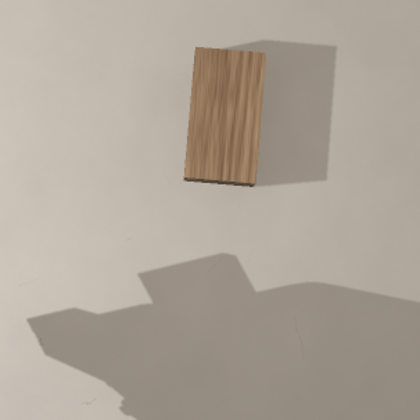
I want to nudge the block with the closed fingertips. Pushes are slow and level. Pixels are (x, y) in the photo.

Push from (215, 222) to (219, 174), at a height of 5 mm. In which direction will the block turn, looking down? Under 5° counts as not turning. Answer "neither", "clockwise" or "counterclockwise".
neither
